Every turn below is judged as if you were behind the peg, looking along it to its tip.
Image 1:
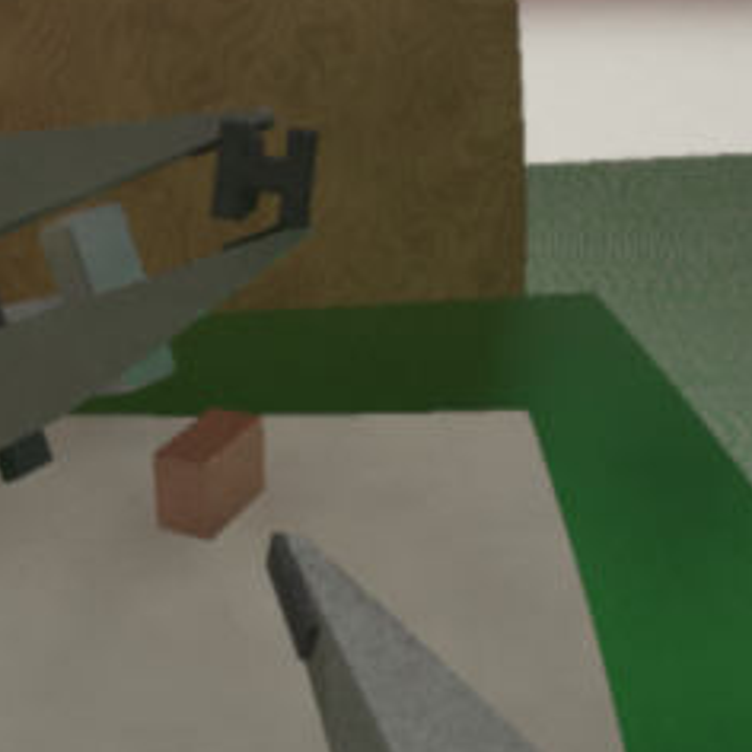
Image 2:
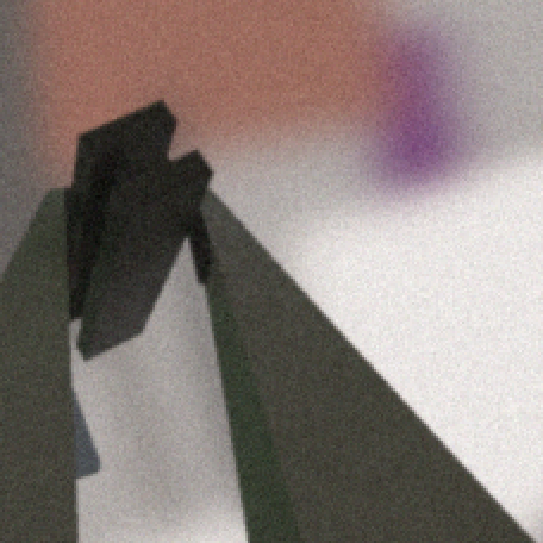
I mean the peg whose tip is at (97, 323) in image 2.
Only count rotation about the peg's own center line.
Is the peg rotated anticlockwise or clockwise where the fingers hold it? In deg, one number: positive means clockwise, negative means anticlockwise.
-27

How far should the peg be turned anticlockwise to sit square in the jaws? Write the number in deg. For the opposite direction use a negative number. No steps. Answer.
-27

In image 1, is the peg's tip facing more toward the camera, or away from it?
Toward
